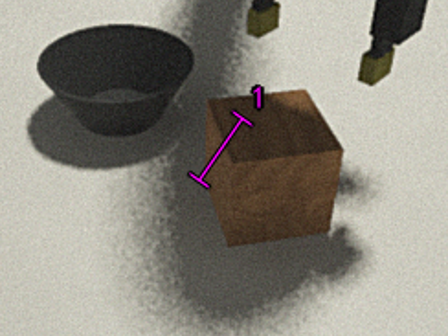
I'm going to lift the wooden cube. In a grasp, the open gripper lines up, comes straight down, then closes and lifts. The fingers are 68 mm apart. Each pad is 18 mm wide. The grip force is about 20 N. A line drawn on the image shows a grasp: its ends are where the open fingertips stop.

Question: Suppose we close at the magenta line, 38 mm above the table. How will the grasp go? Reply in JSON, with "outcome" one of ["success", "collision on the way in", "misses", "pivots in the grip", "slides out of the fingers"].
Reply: {"outcome": "slides out of the fingers"}
